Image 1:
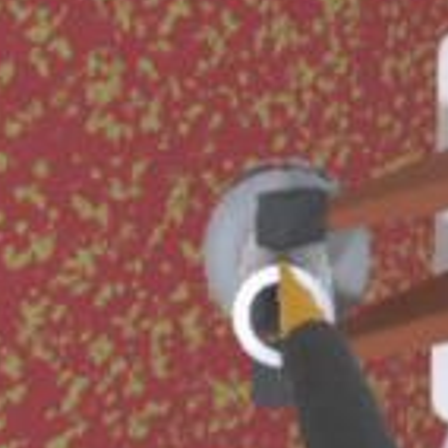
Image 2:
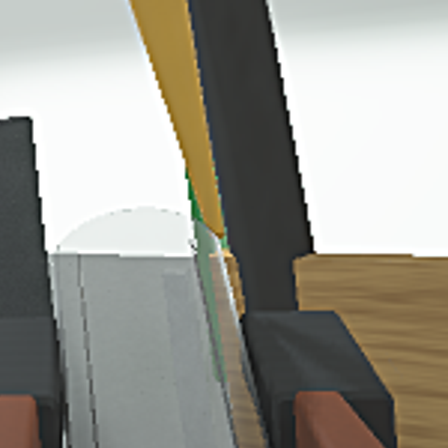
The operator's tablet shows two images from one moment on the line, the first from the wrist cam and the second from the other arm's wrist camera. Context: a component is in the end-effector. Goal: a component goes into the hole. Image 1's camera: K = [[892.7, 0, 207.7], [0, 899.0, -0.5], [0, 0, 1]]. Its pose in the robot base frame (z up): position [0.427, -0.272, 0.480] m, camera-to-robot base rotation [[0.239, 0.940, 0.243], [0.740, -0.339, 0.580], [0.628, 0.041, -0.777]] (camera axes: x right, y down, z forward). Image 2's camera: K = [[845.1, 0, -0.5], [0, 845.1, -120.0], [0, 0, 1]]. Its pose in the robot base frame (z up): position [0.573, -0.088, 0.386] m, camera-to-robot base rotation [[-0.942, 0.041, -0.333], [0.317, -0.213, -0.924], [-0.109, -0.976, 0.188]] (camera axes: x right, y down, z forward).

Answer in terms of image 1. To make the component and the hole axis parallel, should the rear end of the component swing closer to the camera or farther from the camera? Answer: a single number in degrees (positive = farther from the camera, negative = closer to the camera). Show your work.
Tip at [282, 266]
50 mm back along its center line: [326, 385]
If it were straight, that would be at [277, 372]
The difference has a component of 10.5 px farther from the camera
At about 7.71 px/mm, that's 10.5 / 7.71 = 1.4 mm
Its rear end leans asin(1.4 / 50) = 2° that way, so its tip points closer to the camera
=> -2

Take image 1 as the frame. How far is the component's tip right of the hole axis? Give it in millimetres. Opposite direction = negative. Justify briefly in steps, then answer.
Tip at [282, 266], hole at [283, 316]
Gap along the axis ≈ 2.1 mm
Pushed straight in, it lands at [282, 263]
Its miss has a component of 2.7 px left
Scale that way ≈ 5.3 px/mm
Offset = 2.7 / 5.3 = 0.5 mm
=> -0.5

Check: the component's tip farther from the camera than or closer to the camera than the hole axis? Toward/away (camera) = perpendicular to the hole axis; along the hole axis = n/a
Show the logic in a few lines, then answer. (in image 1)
Image 1: tip at [282, 266], hole at [283, 316]
Image 2: tip at [217, 236], hole at [136, 255]
Let g be the gap along the axis, d the offset away from image 1's camera, and s the offset to the right in image 1
s ≈ -0.5 mm
In image 1 it looks -8.7 mm out along the axis: 0.31 g + 0.95 d = -8.7
In image 2 it looks 1.1 mm out along the axis: 0.86 g + 0.04 d + 0.51 s = 1.1
Solving: g = 2.0 mm, d = -9.8 mm
=> Closer

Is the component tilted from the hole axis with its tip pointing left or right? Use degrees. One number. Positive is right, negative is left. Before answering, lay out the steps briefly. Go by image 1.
Tip at [282, 266]
50 mm back along its center line: [326, 385]
If it were straight, that would be at [277, 372]
The difference has a component of 49.1 px right
At about 7.67 px/mm, that's 49.1 / 7.67 = 6.4 mm
Its rear end leans asin(6.4 / 50) = 7° that way, so its tip points left
=> -7
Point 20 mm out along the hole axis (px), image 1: [281, 356]
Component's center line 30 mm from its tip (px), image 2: [166, 33]
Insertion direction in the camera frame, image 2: [0.01, 0.57, -0.82]
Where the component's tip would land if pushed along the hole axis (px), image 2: [221, 252]

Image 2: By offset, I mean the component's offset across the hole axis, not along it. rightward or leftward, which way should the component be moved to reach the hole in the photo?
leftward

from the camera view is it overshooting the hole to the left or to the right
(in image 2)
to the right
